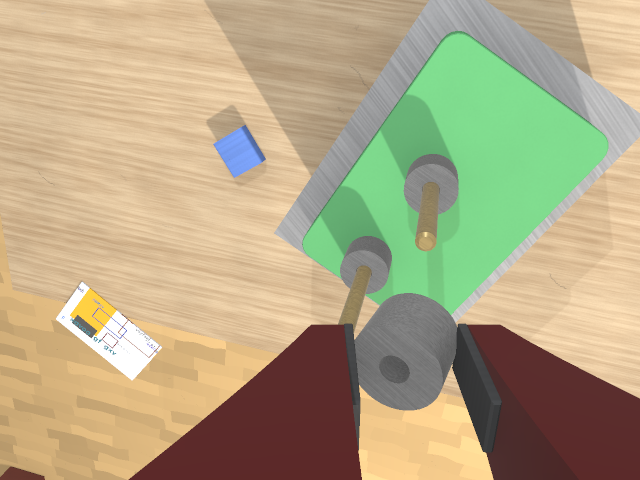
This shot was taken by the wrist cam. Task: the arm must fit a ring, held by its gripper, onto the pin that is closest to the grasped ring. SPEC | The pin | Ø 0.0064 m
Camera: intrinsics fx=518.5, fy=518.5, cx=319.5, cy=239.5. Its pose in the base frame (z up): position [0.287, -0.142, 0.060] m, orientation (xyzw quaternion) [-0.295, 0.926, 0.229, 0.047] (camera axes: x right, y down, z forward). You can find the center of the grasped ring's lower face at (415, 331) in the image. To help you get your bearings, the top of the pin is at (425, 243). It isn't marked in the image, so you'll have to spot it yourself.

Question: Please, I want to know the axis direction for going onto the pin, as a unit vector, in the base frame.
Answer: [0.00, 0.00, -1.00]
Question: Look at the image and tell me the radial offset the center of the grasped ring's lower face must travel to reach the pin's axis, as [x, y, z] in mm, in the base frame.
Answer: [3.1, -5.4, 0.0]
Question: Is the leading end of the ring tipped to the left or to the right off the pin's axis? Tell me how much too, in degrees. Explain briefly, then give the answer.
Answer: Leading end at (415, 331)
10 mm back along its center line: (402, 354)
If it were straight, that would be at (413, 356)
The difference has a component of 10.5 px to the left
At about 4.57 px/mm, that's 10.5 / 4.57 = 2.3 mm
Its rear end leans asin(2.3 / 10) = 13° that way, so its leading end points to the right
Answer: 13° right
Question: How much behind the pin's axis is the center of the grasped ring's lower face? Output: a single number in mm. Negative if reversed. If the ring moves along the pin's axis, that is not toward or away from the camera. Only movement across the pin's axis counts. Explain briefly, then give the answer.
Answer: Leading end at (415, 331), pin at (425, 243)
Gap along the axis ≈ 38.6 mm
Pushed straight on, it lands at (422, 261)
Its miss has a component of 18.6 px away from the viewer
Scale that way ≈ 2.99 px/mm
Offset = 18.6 / 2.99 = 6.2 mm
Answer: 6.2
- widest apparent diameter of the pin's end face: 14 px
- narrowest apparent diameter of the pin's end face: 12 px
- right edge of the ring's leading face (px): (459, 343)
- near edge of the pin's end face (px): (426, 237)
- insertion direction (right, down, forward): [0.22, -0.40, 0.89]
